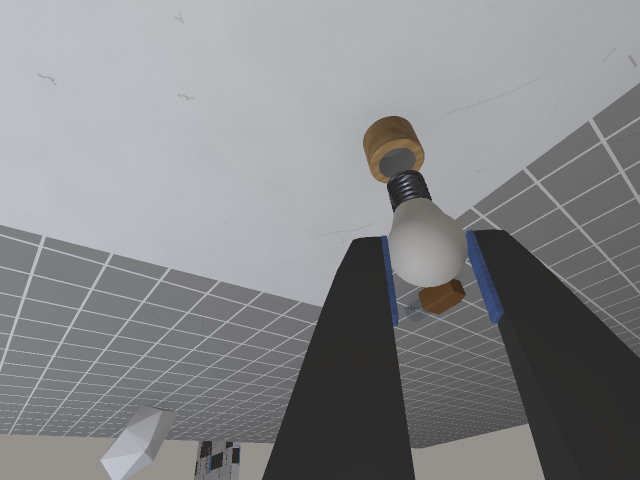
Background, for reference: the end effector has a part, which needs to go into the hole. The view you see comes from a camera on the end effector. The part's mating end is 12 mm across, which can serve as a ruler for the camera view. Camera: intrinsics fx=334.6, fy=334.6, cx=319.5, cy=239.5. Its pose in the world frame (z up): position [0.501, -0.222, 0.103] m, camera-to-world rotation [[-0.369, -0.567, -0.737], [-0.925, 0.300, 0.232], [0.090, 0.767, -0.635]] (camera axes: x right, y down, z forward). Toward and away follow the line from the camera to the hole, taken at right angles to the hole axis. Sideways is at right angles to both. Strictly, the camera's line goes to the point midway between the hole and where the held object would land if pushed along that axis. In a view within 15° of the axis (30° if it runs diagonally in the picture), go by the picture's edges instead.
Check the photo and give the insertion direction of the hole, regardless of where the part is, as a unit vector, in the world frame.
[0.00, 0.00, -1.00]
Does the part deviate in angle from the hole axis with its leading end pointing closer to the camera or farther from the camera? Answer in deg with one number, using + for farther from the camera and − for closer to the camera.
-3
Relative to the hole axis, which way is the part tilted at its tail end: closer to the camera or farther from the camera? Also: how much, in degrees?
Farther, 3°
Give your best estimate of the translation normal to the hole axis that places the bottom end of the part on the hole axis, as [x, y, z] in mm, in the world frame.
[0.2, 0.1, 0.0]
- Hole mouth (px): (397, 163)
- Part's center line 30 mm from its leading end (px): (430, 262)
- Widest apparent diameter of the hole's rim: 39 px
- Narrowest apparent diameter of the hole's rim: 28 px
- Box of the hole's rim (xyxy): [378, 147, 415, 178]
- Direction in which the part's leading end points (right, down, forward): [-0.08, -0.81, 0.58]
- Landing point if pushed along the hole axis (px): (397, 163)
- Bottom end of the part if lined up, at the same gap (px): (404, 182)
